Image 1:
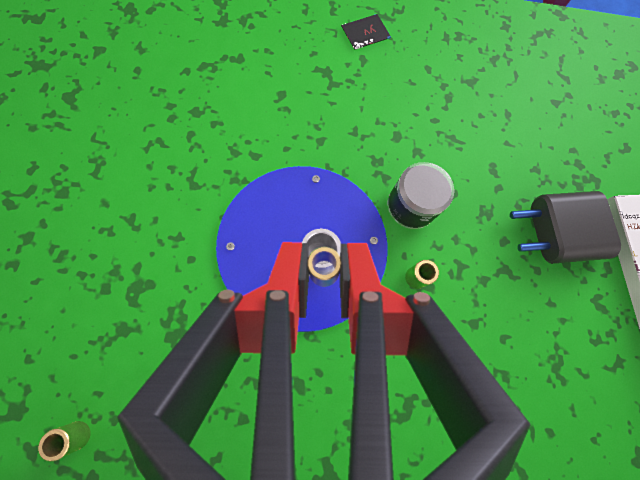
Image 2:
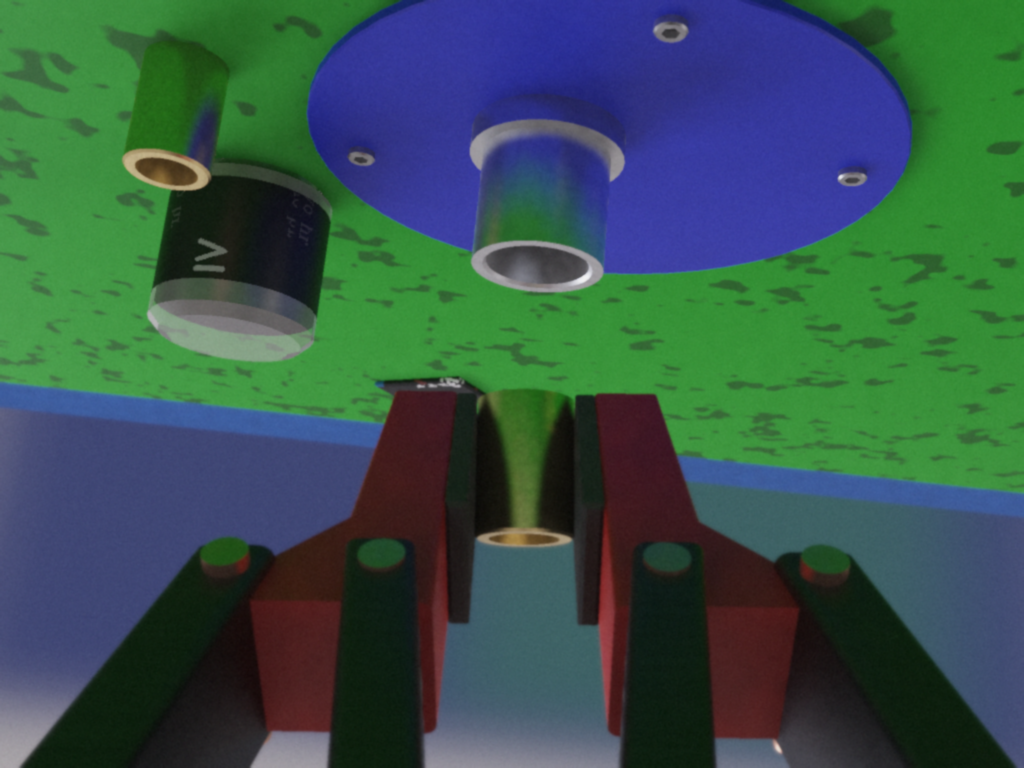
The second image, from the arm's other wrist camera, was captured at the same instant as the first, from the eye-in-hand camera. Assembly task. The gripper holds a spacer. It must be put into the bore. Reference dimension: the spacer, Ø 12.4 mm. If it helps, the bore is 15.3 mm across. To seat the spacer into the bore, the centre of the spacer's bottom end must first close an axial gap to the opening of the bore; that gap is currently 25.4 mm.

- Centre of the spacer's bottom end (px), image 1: (324, 271)
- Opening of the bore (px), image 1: (321, 247)
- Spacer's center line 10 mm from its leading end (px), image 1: (324, 267)
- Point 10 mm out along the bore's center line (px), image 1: (323, 242)
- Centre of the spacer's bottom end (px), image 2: (525, 402)
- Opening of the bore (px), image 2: (537, 267)
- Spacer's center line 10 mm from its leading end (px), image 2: (524, 479)
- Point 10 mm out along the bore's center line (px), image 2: (531, 331)
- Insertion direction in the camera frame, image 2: [0.09, -0.96, 0.28]
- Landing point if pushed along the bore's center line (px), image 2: (541, 220)
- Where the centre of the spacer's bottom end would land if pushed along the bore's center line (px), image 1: (320, 281)
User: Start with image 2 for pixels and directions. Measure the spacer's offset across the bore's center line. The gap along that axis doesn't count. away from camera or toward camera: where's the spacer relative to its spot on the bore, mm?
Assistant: toward camera, 17 mm
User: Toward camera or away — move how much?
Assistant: 17 mm away from the camera.
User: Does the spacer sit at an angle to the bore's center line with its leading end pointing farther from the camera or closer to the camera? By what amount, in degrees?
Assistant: 1° farther
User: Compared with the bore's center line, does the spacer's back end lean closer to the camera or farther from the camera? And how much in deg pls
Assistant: 1° closer
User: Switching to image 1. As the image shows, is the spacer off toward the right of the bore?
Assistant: No
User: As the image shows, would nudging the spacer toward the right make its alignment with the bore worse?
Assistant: No
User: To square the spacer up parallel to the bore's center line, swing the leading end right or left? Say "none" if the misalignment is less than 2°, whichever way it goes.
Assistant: Left
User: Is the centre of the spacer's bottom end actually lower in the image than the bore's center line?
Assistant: Yes
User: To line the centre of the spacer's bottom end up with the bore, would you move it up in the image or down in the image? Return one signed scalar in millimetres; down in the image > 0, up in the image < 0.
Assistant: -17
